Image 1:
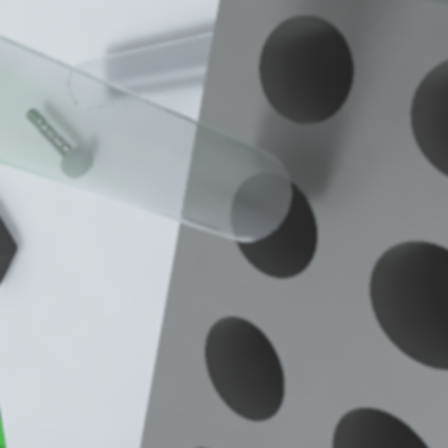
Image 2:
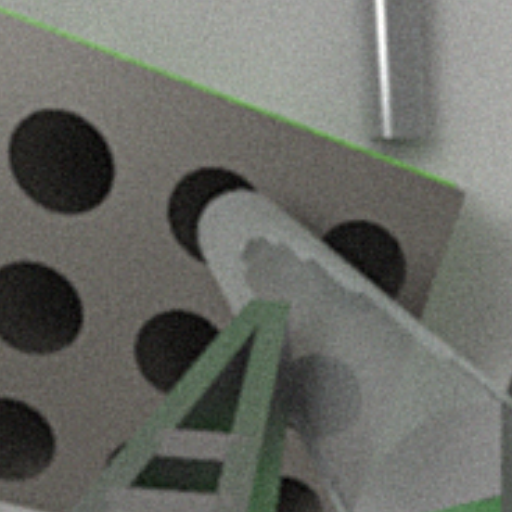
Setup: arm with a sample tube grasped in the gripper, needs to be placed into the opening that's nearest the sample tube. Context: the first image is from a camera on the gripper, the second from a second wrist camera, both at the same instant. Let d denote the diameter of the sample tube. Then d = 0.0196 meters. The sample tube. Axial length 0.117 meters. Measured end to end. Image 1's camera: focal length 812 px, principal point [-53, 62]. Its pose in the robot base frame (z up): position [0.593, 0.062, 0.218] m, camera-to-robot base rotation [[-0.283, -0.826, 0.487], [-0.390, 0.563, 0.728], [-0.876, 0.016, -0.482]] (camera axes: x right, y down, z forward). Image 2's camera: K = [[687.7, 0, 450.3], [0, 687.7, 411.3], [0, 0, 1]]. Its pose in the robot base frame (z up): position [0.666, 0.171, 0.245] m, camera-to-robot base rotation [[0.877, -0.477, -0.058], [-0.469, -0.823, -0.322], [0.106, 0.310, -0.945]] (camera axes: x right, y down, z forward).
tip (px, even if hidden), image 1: [250, 195]
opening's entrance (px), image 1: [271, 225]
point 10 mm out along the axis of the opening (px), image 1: [239, 230]
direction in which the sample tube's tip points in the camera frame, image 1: [0.78, 0.31, 0.54]
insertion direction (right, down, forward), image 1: [0.88, -0.02, 0.48]
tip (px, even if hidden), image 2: [243, 235]
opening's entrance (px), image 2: [217, 217]
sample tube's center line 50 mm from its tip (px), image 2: [293, 296]
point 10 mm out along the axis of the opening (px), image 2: [207, 219]
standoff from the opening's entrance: 9.8 mm
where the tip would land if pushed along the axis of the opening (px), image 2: [251, 232]
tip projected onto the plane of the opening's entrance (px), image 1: [281, 191]

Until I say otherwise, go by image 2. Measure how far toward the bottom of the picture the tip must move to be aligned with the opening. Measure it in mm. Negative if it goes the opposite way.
-3.5

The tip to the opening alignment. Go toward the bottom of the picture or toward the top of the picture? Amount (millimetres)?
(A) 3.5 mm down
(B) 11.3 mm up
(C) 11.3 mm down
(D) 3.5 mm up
D

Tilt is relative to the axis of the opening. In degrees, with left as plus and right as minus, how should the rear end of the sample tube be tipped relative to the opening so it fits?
+18.2°

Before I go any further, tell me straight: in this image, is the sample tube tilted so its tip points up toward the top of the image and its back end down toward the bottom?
Yes

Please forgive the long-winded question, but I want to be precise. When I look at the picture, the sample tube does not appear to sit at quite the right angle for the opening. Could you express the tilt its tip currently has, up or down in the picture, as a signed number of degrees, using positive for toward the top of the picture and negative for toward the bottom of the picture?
+7.8°
